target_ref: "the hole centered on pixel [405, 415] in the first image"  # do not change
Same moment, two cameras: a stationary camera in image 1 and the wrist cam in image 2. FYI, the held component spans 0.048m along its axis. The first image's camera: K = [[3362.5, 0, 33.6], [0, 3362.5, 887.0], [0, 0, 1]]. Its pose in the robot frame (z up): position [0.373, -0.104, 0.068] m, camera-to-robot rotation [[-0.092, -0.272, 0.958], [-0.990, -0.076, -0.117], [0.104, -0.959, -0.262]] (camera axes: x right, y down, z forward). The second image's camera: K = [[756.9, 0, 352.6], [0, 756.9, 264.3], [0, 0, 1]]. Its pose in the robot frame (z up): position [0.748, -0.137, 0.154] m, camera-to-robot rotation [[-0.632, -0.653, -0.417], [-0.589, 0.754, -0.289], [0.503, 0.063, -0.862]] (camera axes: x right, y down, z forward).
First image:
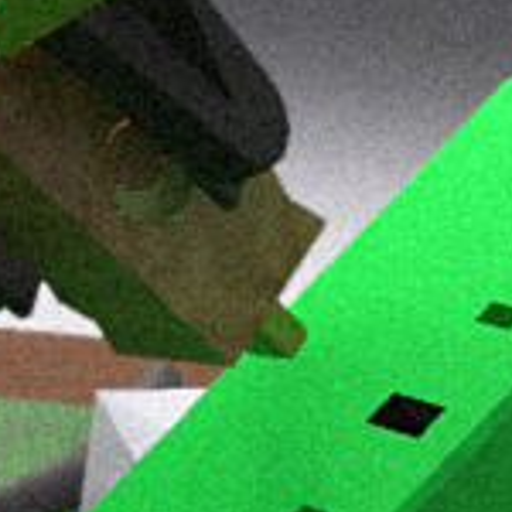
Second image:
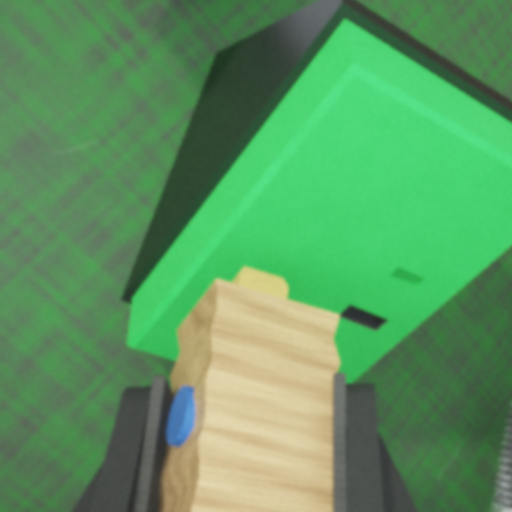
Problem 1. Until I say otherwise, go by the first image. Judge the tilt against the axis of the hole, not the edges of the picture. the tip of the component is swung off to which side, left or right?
right

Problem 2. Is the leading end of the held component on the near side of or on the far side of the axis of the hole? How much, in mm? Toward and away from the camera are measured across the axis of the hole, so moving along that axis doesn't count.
far side, 23.5 mm

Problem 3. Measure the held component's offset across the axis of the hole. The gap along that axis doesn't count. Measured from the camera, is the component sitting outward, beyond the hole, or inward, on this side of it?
Outward

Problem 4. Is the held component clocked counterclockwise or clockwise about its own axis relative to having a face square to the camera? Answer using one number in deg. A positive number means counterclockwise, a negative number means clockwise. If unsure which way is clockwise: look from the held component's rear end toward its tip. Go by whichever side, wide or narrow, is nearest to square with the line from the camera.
20

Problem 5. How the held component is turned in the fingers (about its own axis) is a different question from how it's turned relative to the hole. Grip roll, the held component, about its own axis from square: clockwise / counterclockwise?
clockwise

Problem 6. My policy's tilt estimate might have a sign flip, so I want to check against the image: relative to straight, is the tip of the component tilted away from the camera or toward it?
The tip is tilted away from the camera.

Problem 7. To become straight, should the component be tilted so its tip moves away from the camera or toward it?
It should be tilted so its tip moves toward the camera.

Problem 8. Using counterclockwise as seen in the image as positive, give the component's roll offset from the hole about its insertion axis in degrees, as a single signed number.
6

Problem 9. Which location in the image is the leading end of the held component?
(279, 345)

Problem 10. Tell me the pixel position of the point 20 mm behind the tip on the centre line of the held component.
(145, 220)

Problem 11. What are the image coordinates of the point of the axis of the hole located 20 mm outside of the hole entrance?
(288, 257)

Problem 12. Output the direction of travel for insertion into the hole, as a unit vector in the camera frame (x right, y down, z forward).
[0.58, 0.64, 0.51]

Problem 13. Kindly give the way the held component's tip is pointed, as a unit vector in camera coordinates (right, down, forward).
[0.68, 0.52, 0.52]

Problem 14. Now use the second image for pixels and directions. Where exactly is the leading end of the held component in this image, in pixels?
(260, 276)

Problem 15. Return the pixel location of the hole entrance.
(363, 318)

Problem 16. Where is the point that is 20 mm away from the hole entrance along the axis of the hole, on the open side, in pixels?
(376, 408)

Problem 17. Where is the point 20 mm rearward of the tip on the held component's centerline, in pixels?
(253, 382)

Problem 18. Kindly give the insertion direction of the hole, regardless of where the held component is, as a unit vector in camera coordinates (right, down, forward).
[-0.10, -0.73, 0.68]

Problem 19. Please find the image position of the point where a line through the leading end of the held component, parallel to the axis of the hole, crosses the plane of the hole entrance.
(260, 267)

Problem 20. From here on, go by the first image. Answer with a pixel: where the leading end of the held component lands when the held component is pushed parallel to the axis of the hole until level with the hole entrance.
(291, 361)
